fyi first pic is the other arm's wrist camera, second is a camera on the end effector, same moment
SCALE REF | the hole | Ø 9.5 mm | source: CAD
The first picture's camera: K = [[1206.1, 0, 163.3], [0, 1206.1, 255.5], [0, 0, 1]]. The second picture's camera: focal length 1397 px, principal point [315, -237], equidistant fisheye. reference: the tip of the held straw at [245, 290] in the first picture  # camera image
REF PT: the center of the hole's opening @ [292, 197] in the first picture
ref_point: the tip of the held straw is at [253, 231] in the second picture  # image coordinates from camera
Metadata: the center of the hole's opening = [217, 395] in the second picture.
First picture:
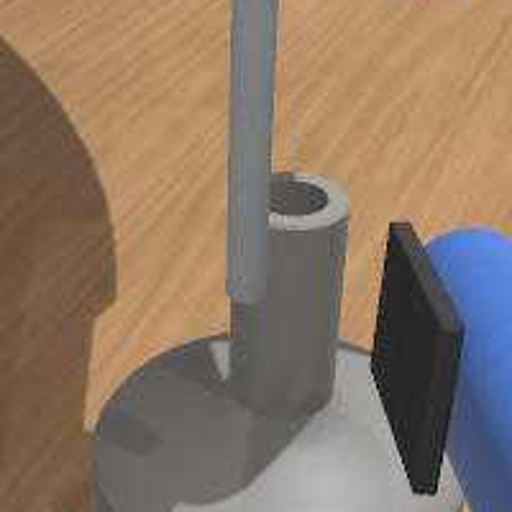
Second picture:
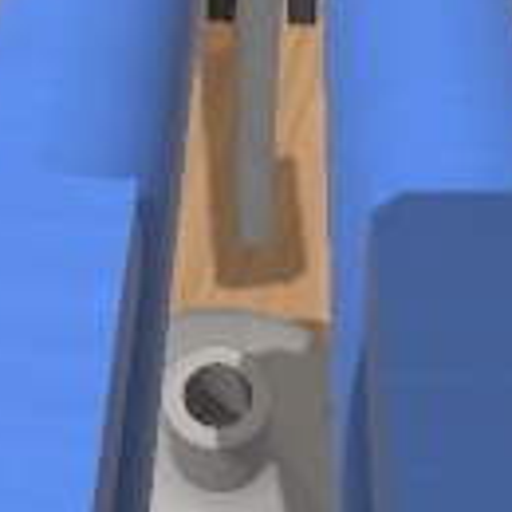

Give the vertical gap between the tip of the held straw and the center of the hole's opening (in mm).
1.3
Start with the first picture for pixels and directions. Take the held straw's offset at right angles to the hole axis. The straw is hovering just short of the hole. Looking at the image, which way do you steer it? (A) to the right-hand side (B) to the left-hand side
A
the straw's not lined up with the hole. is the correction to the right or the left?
to the right
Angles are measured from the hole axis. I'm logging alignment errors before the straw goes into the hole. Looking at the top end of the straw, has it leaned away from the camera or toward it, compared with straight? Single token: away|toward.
toward
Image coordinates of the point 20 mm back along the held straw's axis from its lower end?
[250, 138]
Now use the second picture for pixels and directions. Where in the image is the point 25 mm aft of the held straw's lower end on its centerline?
[256, 144]
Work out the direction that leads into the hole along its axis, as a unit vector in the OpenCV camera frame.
[-0.05, 0.66, 0.75]
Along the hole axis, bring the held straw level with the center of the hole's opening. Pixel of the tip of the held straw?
[253, 234]
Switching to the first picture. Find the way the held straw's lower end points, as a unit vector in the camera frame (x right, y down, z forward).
[0.01, 0.81, 0.59]
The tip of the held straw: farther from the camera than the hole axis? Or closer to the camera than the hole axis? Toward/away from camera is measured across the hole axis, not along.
closer
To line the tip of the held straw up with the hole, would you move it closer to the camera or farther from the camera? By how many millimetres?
24.3 mm farther
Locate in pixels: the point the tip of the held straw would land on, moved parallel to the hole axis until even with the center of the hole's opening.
[245, 300]
